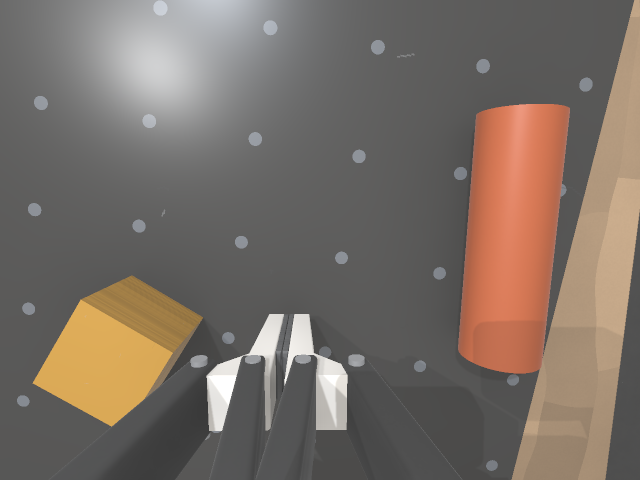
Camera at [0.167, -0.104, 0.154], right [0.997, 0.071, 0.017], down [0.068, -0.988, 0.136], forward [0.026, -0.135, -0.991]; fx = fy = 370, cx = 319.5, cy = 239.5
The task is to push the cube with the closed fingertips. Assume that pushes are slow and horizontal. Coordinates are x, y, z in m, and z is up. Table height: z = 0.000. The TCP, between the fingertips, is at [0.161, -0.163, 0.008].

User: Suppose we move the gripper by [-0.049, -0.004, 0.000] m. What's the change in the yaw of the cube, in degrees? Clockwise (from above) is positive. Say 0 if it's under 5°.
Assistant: -13

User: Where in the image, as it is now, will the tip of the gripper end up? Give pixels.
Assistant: [169, 335]
